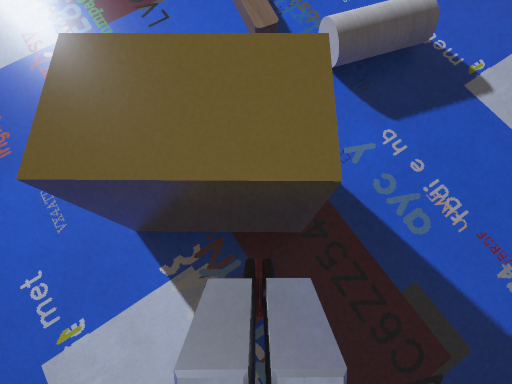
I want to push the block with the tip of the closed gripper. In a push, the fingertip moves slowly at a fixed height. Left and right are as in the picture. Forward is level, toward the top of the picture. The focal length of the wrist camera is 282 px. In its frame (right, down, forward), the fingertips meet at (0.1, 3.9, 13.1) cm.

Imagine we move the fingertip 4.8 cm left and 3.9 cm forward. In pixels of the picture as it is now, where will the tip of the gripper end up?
(165, 194)

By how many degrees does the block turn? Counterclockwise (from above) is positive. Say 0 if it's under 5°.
-17
